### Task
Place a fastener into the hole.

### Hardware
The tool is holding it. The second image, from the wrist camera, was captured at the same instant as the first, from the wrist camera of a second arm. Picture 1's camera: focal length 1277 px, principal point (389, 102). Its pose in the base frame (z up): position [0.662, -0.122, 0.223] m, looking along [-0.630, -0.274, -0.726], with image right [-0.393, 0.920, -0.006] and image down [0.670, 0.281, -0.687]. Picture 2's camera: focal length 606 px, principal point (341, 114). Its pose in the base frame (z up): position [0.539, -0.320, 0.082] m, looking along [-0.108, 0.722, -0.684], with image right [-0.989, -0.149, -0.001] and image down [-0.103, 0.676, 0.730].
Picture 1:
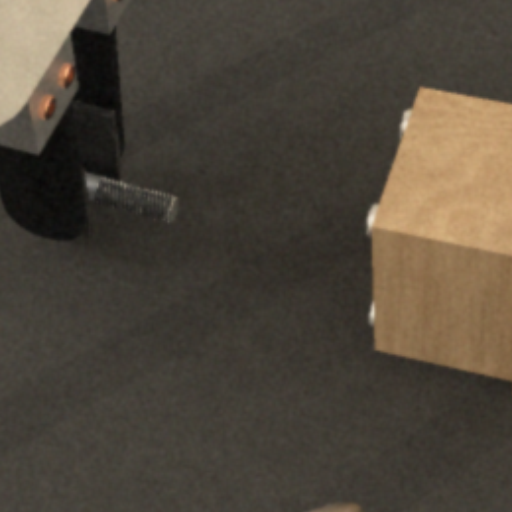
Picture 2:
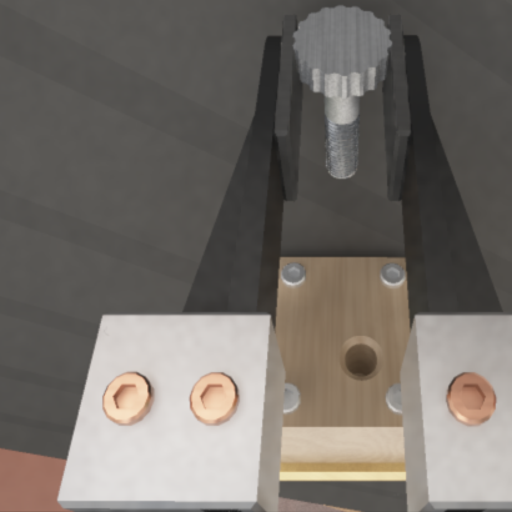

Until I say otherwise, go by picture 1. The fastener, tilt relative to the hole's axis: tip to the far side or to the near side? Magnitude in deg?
Far side, 4.2°

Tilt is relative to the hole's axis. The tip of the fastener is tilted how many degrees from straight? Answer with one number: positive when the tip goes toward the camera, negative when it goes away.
-4.2°

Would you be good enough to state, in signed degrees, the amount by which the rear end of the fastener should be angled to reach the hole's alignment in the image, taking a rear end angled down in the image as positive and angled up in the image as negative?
+2.7°

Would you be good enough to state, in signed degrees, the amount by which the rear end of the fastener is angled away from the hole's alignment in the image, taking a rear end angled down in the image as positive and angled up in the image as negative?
-2.7°

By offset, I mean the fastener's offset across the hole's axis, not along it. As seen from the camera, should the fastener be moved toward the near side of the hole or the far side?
near

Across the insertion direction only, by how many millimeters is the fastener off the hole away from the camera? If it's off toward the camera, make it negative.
+10.6 mm
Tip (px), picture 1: (174, 210)
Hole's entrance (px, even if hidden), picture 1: (402, 186)
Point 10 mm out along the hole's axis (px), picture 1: (353, 177)
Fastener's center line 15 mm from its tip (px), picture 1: (107, 192)
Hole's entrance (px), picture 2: (361, 357)
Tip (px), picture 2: (341, 166)
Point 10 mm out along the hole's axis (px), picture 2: (362, 339)
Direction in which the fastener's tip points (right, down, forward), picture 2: [0.00, 0.62, 0.79]
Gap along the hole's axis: 4.86 cm
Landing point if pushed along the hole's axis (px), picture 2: (340, 288)
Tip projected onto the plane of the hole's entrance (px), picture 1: (396, 257)

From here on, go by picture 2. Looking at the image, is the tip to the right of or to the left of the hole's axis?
Left
